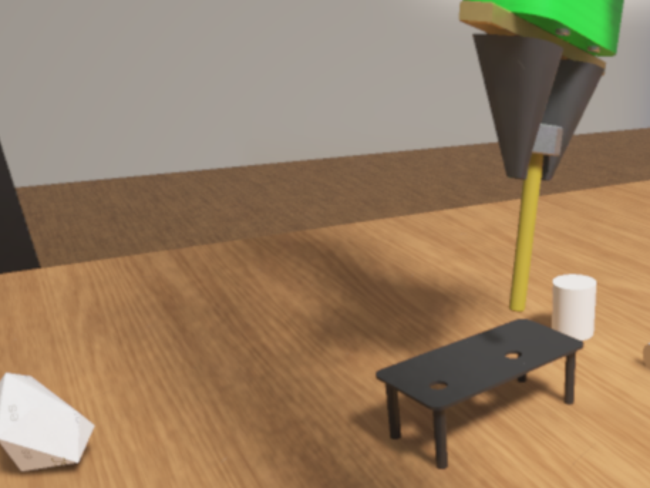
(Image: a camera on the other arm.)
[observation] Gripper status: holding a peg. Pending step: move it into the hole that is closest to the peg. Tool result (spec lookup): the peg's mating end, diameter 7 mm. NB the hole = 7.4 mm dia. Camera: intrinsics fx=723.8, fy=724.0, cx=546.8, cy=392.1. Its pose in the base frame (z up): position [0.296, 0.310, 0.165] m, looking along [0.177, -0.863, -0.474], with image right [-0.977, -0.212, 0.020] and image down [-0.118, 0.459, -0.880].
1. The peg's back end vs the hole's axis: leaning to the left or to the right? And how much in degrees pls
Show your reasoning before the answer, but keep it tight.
Tip at (516, 310)
50 mm back along its center line: (530, 189)
If it were straight, that would be at (516, 191)
The difference has a component of 14.3 px to the right
At about 2.52 px/mm, that's 14.3 / 2.52 = 5.7 mm
Its back end leans asin(5.7 / 50) = 7° that way, so its tip points to the left
Final answer: Right, 7 degrees
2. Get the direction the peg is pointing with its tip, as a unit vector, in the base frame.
[0.07, 0.19, -0.98]
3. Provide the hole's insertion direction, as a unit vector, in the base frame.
[0.00, 0.00, -1.00]
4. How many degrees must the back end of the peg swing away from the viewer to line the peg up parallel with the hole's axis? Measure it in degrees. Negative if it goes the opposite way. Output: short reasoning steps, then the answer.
If it were straight, the peg would be seen about 68° from end-on
It's seen about 78° from end-on
Its back end leans 78 - 68 = 10° away from the viewer, so its tip points toward the viewer
Final answer: -10
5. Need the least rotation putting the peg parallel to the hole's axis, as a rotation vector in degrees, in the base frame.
[-11, 4, 0]
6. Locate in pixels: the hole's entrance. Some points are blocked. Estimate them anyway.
(513, 354)
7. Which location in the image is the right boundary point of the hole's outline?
(522, 354)
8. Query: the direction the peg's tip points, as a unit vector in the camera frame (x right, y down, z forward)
[-0.13, 0.94, 0.31]
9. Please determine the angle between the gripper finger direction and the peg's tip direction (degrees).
0 degrees
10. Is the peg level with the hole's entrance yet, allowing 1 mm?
No
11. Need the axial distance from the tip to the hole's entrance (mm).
19.0 mm
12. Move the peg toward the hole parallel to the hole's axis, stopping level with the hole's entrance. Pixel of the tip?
(516, 351)
